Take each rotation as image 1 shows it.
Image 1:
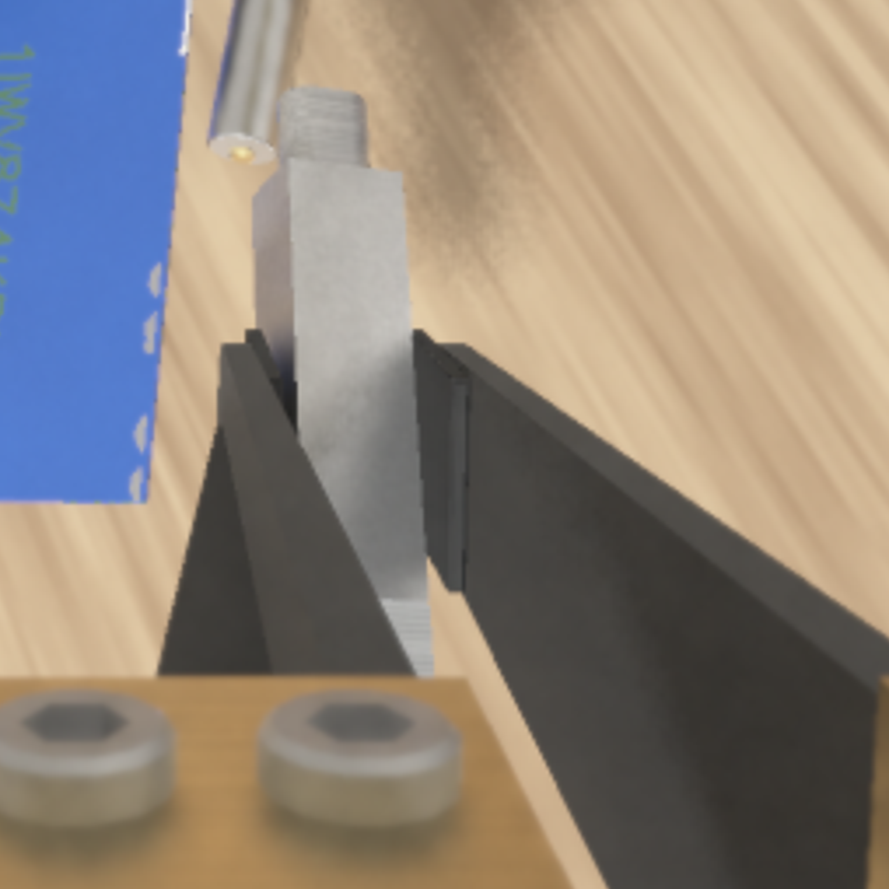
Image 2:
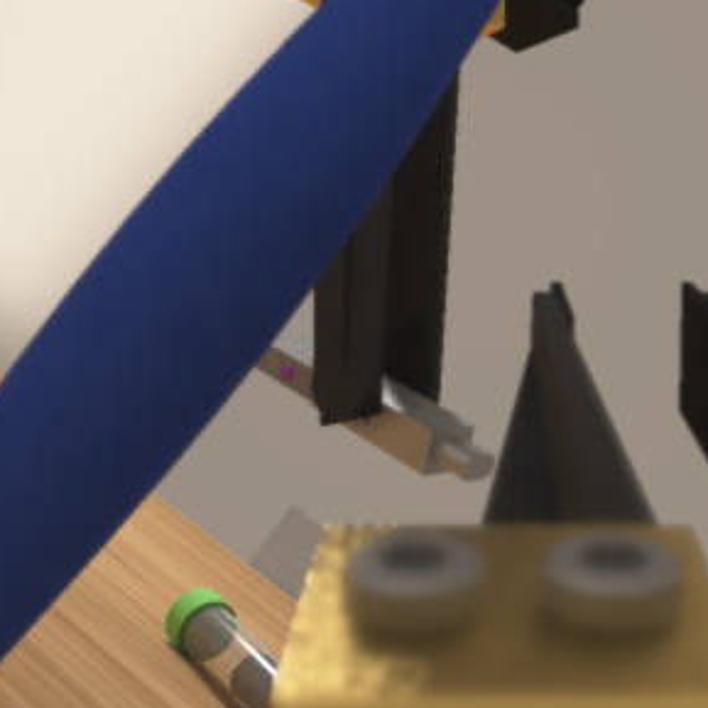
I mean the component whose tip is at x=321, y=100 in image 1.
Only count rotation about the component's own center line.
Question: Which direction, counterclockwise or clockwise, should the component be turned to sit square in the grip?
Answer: Counterclockwise
